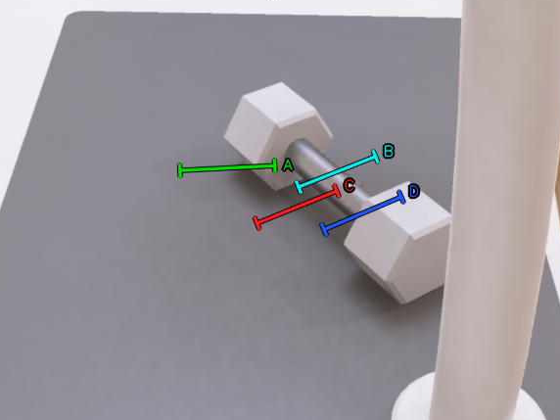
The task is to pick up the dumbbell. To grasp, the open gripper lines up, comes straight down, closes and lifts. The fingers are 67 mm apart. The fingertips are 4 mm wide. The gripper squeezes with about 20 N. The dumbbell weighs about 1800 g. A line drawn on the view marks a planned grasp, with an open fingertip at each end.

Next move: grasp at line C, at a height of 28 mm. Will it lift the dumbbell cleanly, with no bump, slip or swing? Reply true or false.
false
